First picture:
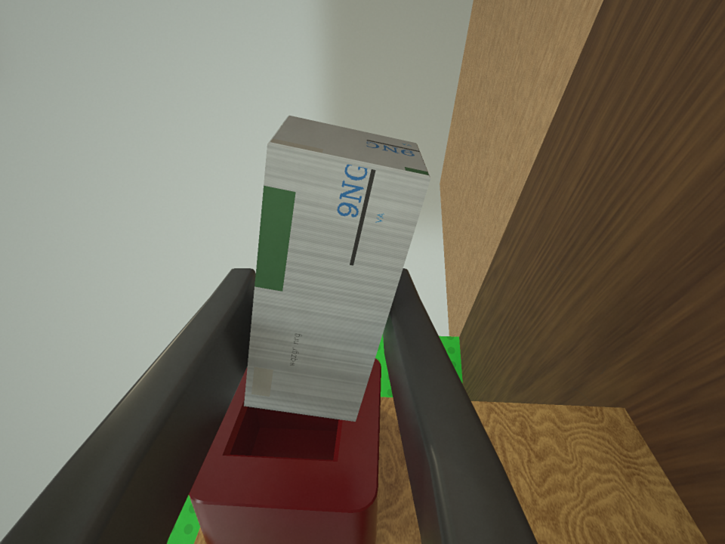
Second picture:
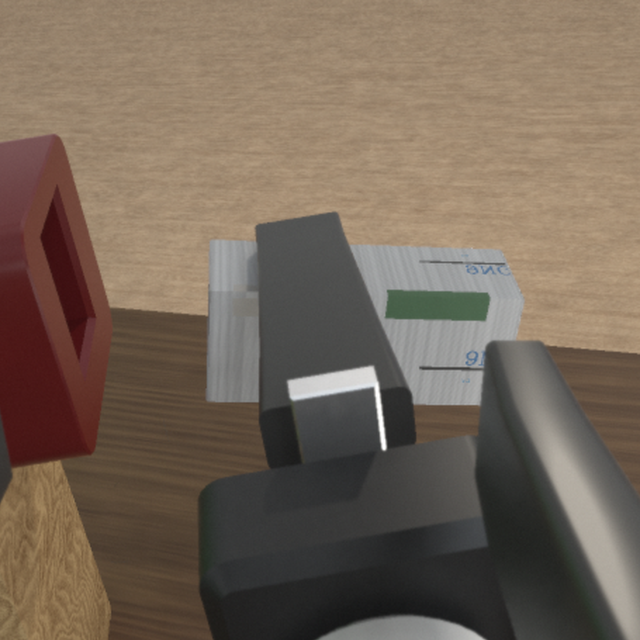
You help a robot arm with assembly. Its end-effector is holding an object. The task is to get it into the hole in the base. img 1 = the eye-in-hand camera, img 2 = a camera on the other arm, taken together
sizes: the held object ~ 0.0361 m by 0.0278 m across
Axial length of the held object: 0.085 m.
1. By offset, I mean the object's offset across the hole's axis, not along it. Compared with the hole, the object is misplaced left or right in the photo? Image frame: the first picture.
Right
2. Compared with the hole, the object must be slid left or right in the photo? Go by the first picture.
Left
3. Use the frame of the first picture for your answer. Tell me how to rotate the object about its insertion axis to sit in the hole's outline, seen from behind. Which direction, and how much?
Clockwise, 3 degrees
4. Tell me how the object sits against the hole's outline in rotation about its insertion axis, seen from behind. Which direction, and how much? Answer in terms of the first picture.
Counterclockwise, 3 degrees
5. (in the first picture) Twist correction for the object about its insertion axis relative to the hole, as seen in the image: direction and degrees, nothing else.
clockwise 3°
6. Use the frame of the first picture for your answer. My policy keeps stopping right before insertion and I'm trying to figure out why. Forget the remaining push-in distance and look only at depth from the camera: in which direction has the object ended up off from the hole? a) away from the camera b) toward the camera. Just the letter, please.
b
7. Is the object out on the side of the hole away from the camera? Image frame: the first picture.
No
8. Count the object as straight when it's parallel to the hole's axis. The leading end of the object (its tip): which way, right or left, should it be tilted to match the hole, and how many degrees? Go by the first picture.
Right, 11°
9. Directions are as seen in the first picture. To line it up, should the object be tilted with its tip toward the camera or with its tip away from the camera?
Tilt it 4° with its tip toward the camera.
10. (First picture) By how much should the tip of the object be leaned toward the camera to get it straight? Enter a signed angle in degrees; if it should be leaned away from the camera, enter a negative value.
4°
